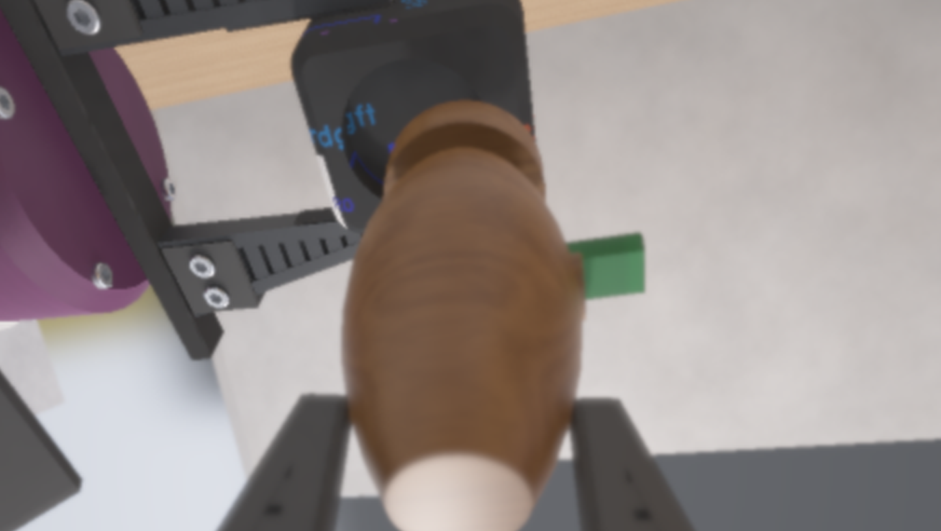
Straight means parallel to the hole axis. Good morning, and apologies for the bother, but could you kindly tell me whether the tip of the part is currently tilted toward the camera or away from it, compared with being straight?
Toward
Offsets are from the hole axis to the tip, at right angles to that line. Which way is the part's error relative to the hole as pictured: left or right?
Right
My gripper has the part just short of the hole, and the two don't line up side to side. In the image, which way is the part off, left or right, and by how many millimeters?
Right, 9 mm
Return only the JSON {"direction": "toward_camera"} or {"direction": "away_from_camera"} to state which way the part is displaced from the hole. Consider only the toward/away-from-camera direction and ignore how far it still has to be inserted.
{"direction": "toward_camera"}
